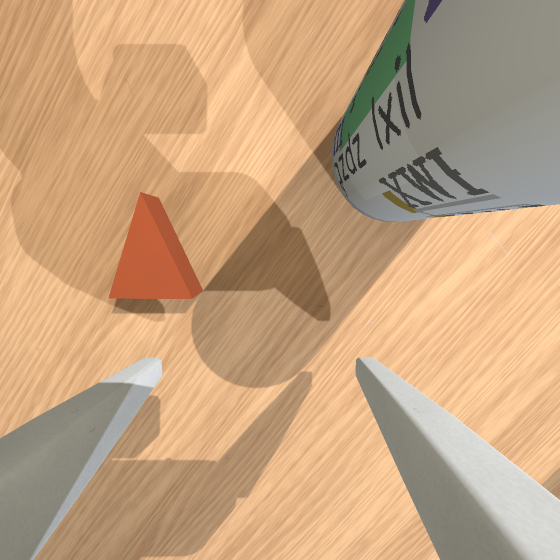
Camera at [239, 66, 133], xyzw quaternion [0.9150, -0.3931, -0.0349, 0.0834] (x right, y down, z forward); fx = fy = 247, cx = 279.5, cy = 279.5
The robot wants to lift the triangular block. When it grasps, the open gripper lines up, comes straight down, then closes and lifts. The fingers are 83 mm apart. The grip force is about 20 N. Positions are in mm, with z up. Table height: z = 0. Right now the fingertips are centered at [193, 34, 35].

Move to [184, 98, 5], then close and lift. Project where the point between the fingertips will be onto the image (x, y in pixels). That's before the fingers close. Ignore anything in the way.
[161, 270]

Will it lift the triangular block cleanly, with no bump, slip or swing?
Yes

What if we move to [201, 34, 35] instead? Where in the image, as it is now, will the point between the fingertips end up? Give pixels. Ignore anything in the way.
[271, 353]

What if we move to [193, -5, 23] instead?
[319, 404]

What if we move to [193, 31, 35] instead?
[264, 371]

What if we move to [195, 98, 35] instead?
[144, 261]

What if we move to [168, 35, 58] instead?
[204, 445]

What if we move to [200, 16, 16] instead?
[297, 360]
